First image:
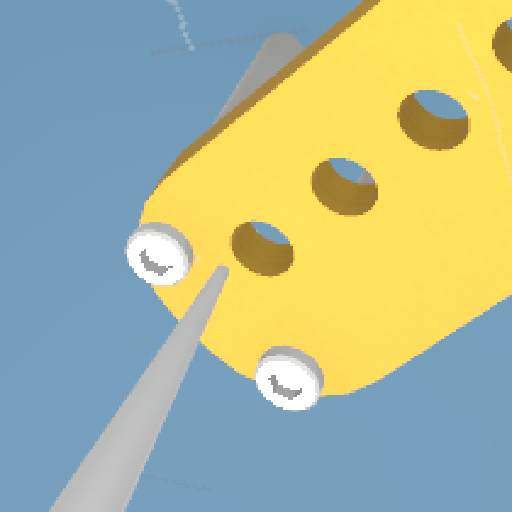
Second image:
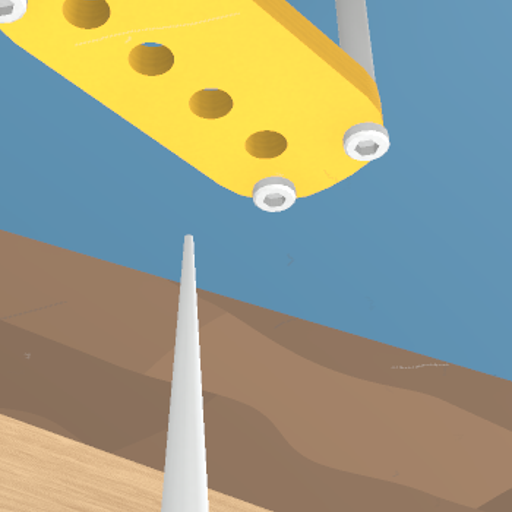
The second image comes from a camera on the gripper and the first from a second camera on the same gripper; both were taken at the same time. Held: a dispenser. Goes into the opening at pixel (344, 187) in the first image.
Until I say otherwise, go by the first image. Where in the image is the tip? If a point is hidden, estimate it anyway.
(223, 270)

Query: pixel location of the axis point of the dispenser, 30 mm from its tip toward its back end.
(106, 479)

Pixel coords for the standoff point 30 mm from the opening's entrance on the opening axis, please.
(254, 366)

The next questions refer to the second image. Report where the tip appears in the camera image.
(188, 237)

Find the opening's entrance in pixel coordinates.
(210, 103)

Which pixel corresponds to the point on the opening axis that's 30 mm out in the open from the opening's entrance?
(211, 268)

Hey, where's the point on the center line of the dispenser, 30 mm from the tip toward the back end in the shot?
(186, 428)

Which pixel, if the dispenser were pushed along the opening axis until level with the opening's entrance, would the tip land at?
(190, 128)

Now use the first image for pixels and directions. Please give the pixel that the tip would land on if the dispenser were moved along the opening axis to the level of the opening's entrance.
(287, 154)
